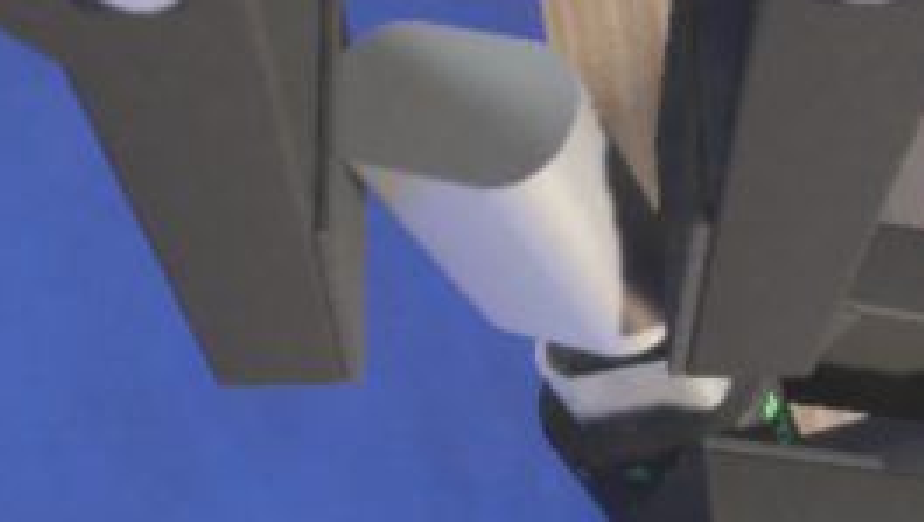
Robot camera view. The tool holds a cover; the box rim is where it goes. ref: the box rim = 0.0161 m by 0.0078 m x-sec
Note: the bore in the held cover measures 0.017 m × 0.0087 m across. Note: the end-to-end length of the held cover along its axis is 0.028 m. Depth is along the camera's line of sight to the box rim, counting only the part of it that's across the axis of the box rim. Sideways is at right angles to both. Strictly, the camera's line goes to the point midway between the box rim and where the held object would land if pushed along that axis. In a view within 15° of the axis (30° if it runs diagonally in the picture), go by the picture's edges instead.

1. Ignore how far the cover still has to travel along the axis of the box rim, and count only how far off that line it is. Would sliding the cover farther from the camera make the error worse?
No
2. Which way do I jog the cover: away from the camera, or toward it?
away
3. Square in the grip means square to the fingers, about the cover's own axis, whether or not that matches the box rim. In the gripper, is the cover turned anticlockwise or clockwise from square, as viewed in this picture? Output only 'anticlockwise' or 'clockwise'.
clockwise
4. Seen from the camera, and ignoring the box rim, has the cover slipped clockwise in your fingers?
Yes
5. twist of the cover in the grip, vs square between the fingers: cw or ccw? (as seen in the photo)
cw
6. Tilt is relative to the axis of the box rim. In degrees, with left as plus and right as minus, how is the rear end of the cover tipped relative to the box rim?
+2°
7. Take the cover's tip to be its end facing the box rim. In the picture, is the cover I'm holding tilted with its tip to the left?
No
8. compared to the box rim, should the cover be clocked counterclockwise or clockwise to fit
counterclockwise
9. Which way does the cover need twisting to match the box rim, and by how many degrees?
Counterclockwise, 25°
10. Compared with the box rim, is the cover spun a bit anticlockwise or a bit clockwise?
clockwise
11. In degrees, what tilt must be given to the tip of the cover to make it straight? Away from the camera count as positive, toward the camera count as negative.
-4°
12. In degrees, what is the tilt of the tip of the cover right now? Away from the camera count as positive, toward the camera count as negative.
+4°
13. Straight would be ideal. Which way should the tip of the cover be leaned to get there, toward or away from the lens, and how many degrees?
Toward the lens, 4°
